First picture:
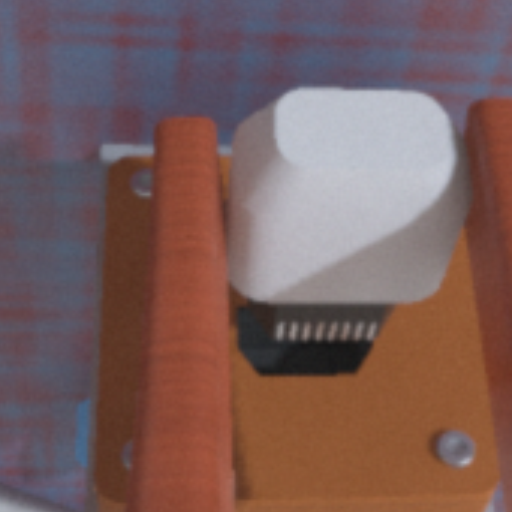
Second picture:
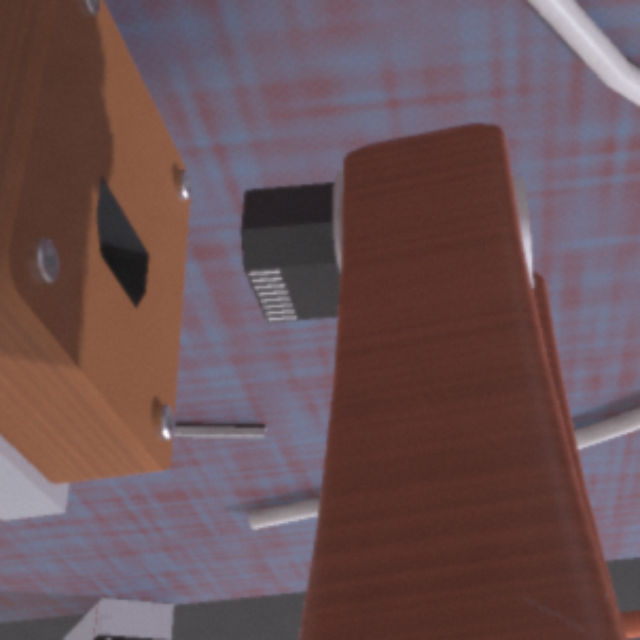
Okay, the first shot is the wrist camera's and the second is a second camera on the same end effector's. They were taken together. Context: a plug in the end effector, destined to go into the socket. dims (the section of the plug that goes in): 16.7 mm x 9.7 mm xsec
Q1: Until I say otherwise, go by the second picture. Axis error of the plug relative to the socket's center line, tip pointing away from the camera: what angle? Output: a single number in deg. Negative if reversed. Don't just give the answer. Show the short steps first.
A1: If it were straight, the plug would be seen about 77° from end-on
It's seen about 77° from end-on
Its rear end leans 77 - 77 = 0°
So: 0

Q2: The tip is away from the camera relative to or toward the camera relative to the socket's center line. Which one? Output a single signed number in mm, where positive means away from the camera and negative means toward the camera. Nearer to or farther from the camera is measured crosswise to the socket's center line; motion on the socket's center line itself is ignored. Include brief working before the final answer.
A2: The second picture: tip at x=257, y=263, socket at x=122, y=249
The first picture: tip at x=321, y=301, socket at x=305, y=339
Let g be the gap along the axis, d the offset away from the second picture's camera, and s the offset downward in the second picture
s ≈ 4.0 mm
In the second picture it looks 15.2 mm out along the axis: 0.94 g + 0.33 d - 0.01 s = 15.2
In the first picture it looks 1.1 mm across the axis (right is positive): 0.67 d + 0.74 s = 1.1
Solving: g = 17.2 mm, d = -2.8 mm
So: -2.8

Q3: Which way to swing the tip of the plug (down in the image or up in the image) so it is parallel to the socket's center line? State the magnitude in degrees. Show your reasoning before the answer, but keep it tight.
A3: Tip at x=257, y=263
30 mm back along its center line: x=504, y=243
If it were straight, that would be at x=503, y=230
The difference has a component of 12.3 px down in the image
At about 8.35 px/mm, that's 12.3 / 8.35 = 1.5 mm
Its rear end leans asin(1.5 / 30) = 3° that way, so its tip points up in the image
So: Down, 3 degrees

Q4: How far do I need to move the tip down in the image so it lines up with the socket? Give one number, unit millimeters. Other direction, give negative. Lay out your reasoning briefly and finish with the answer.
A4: Tip at x=257, y=263, socket at x=122, y=249
Gap along the axis ≈ 17.1 mm
Pushed straight in, it lands at x=119, y=282
Its miss has a component of 32.4 px down in the image
Scale that way ≈ 8.13 px/mm
Offset = 32.4 / 8.13 = 4.0 mm
So: -4.0

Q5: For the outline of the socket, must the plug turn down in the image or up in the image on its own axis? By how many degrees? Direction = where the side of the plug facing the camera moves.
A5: 0 degrees
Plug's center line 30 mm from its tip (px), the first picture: x=357, y=146
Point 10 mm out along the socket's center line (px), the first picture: x=311, y=298
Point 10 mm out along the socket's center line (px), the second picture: x=201, y=238
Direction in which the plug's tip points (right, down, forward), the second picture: [-1.00, 0.08, 0.05]
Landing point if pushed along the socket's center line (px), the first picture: x=309, y=374

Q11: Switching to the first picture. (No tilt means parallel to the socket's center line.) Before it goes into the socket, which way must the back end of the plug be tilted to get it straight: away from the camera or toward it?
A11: The back end must be tilted 2° away from the camera.
